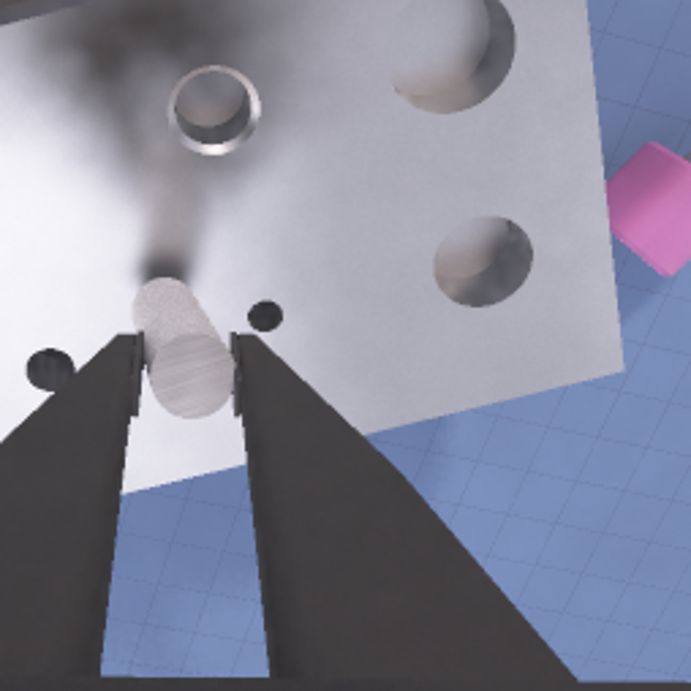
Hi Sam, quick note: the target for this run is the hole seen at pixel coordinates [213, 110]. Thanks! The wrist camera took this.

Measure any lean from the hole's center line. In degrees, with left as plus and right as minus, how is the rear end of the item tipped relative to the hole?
-6.2°
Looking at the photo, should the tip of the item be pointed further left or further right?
It should be pointed further right.
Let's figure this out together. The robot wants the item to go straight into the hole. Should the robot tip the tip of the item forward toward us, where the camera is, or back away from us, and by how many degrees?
Forward toward us, 15.6 degrees.
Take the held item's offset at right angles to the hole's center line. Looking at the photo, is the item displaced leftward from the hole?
Yes
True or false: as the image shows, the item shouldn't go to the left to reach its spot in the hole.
True
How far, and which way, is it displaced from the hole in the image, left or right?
16.1 mm left
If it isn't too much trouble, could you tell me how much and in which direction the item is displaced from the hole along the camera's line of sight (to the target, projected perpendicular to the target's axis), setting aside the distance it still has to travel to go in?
38.4 mm away from the camera
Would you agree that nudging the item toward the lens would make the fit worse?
No
